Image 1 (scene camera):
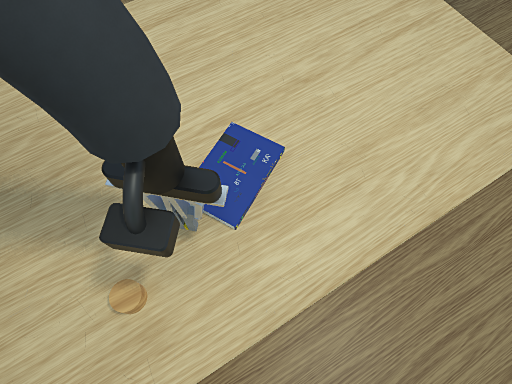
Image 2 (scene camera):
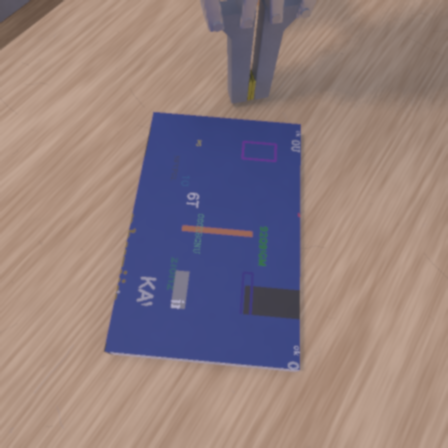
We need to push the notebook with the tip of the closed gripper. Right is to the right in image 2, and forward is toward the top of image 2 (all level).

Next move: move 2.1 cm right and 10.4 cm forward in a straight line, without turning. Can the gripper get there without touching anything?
No
